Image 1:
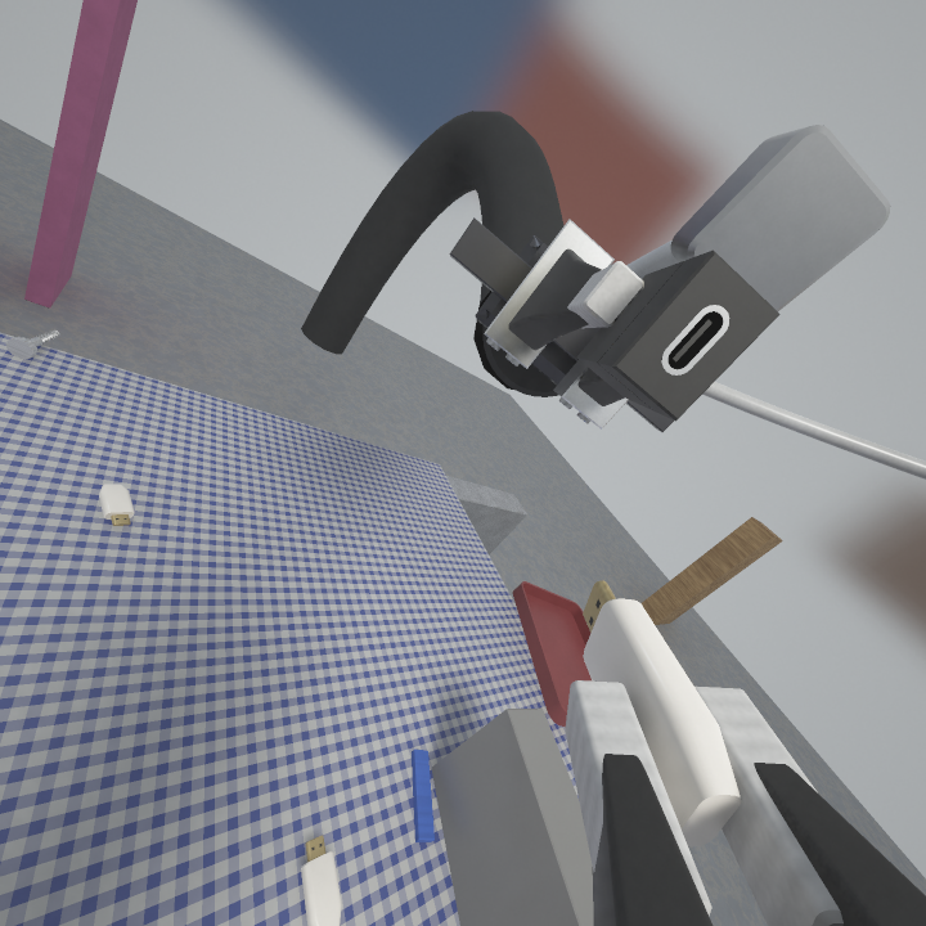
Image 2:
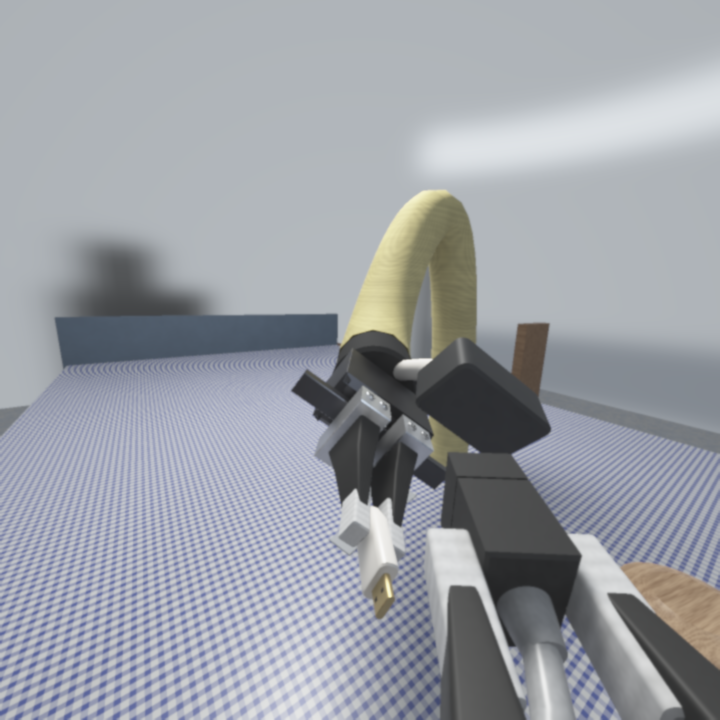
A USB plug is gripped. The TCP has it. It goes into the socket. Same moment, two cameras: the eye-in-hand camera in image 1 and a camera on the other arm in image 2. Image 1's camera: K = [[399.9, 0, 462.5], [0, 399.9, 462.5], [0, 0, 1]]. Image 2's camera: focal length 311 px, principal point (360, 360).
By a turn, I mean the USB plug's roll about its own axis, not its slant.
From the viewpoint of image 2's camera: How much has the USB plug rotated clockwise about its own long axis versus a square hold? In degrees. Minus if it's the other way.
-10

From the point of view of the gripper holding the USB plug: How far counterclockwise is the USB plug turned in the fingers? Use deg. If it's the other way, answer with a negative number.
-10

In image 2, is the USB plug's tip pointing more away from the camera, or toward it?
toward
